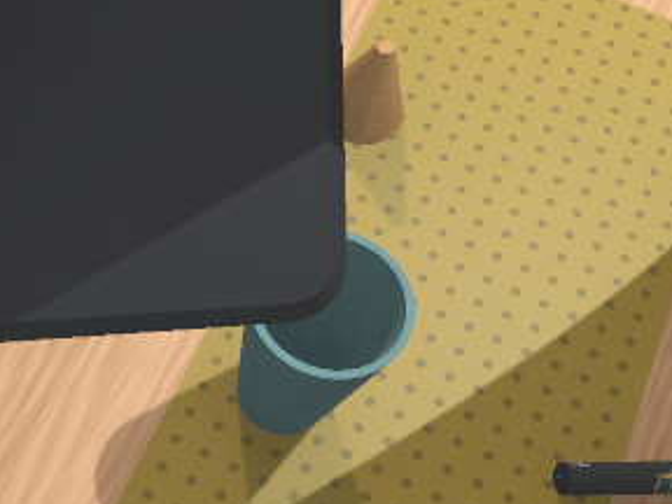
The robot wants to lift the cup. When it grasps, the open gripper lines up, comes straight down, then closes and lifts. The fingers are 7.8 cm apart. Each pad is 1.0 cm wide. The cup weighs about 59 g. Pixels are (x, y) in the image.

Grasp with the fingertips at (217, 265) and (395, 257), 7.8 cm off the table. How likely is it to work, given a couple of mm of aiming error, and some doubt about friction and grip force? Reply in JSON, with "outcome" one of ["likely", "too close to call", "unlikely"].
{"outcome": "too close to call"}
